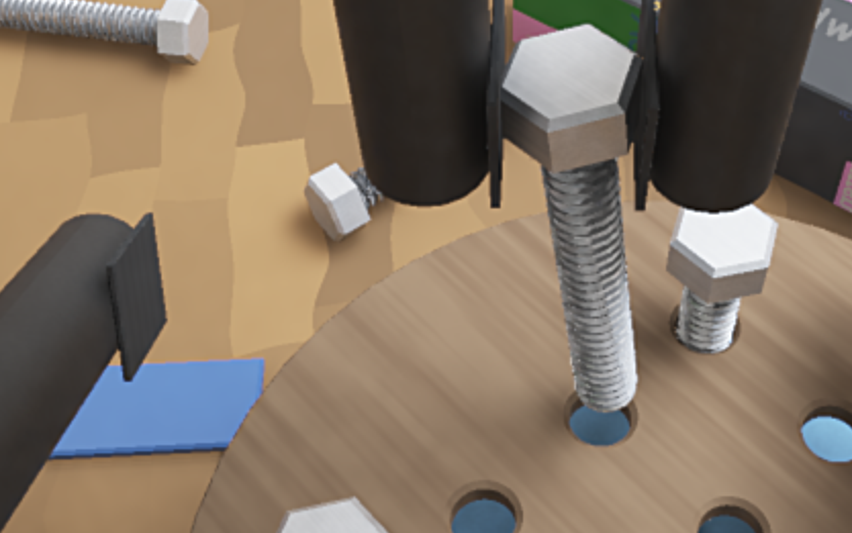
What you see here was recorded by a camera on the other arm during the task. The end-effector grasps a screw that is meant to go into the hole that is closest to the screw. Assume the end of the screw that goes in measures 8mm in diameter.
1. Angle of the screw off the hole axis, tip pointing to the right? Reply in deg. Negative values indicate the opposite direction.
7
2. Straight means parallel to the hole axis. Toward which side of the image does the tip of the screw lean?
Right
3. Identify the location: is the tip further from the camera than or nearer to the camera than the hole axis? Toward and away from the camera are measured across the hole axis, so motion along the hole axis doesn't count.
Further
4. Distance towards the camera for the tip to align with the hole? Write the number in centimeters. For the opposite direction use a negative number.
0.1
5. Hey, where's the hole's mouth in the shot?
(600, 415)
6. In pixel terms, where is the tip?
(606, 386)
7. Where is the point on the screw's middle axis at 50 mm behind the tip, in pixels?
(573, 117)
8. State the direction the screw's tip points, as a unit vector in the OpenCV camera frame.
[0.10, 0.63, 0.77]
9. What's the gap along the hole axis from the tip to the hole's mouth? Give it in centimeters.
0.6 cm
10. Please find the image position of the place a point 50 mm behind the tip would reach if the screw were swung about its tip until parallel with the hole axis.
(633, 116)
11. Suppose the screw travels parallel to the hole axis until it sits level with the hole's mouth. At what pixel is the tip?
(603, 410)
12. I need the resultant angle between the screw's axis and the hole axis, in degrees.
7 deg
